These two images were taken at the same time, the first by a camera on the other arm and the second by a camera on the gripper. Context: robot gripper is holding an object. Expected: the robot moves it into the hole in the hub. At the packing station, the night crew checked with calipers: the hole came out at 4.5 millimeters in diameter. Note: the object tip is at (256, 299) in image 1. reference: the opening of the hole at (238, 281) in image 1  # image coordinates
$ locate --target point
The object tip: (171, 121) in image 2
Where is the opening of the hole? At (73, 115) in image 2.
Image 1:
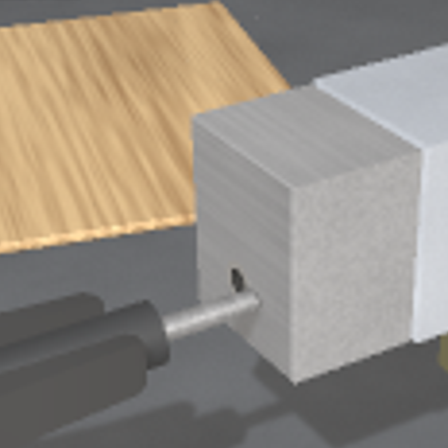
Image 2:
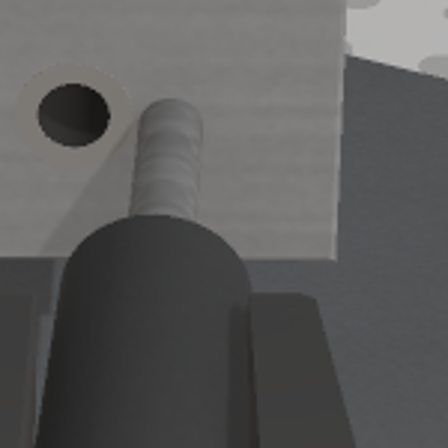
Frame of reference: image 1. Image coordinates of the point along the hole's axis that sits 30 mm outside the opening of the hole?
(71, 335)

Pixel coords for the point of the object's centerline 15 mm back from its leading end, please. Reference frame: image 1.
(172, 326)

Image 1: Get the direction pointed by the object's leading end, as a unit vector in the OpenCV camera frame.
[0.88, -0.32, 0.35]

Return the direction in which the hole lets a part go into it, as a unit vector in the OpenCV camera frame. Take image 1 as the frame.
[0.85, -0.32, 0.41]

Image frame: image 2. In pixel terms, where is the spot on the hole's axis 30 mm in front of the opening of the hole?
(53, 417)

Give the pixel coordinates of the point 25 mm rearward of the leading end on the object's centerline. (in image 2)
(148, 377)

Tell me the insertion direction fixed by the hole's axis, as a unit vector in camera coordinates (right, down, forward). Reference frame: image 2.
[-0.01, -0.35, 0.94]

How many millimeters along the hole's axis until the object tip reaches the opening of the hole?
0.2 mm

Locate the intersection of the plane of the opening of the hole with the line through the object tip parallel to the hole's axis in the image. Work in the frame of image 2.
(171, 119)

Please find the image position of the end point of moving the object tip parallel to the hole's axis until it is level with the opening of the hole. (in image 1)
(257, 298)

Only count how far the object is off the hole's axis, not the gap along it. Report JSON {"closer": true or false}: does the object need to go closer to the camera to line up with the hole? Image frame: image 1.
{"closer": false}

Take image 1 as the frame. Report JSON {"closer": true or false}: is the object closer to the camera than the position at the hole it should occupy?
{"closer": true}

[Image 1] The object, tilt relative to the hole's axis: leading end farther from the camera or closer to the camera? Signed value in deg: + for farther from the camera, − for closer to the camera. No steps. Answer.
-3.7

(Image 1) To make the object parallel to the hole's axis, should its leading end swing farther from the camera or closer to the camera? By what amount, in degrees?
farther, 3.7°
